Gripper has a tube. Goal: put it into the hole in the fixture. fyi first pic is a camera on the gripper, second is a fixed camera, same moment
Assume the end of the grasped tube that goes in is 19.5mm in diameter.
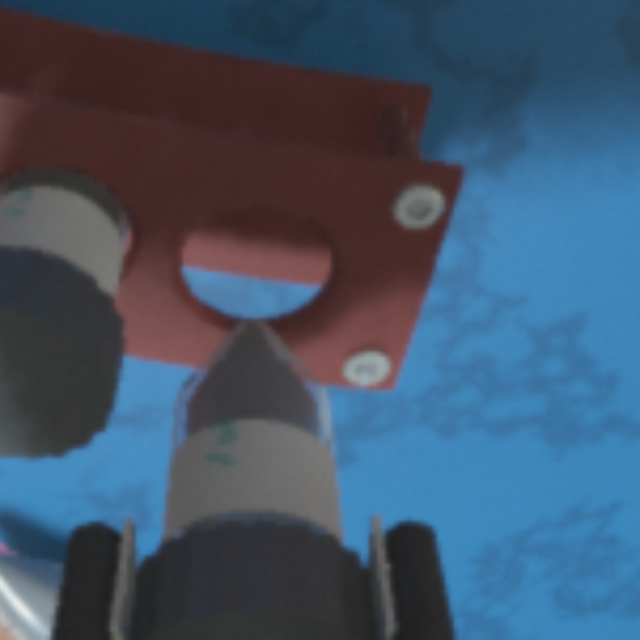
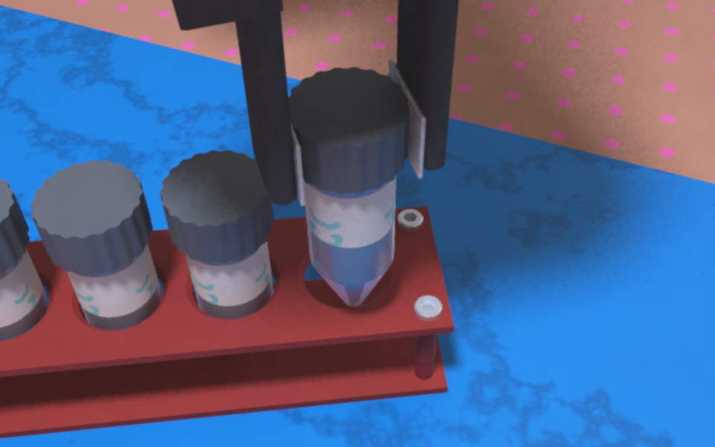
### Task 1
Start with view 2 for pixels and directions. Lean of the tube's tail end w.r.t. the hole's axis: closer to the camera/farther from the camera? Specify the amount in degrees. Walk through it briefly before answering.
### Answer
If it were straight, the tube would be seen about 38° from end-on
It's seen about 38° from end-on
Its tail end leans 38 - 38 = 0°
=> 0°
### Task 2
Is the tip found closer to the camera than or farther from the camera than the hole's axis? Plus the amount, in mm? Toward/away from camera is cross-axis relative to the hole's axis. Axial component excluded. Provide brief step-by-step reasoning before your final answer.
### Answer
View 2: tip at [353, 298], hole at [344, 272]
View 1: tip at [251, 331], hole at [256, 271]
Let g be the gap along the axis, d the offset away from view 2's camera, and s the offset to the right in view 2
s ≈ 1.9 mm
In view 2 it looks -6.6 mm out along the axis: 0.64 g + 0.77 d - 0.01 s = -6.6
In view 1 it looks 9.0 mm out along the axis: 0.58 g - 0.79 d + 0.22 s = 9.0
Solving: g = 1.5 mm, d = -9.8 mm
=> Closer, 9.8 mm
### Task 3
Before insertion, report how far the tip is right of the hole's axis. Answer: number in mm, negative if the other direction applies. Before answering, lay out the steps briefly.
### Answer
Tip at [353, 298], hole at [344, 272]
Gap along the axis ≈ 1.5 mm
Pushed straight in, it lands at [353, 302]
Its miss has a component of 7.7 px right
Scale that way ≈ 4.0 px/mm
Offset = 7.7 / 4.0 = 1.9 mm
=> 1.9
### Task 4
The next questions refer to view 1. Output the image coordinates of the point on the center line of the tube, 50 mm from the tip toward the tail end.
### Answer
[252, 598]
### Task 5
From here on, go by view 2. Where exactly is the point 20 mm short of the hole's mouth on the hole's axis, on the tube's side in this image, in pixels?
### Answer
[342, 218]
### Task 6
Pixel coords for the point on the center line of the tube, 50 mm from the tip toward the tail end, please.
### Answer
[348, 146]
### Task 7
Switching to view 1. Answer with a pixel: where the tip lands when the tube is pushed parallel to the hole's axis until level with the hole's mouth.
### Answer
[251, 325]
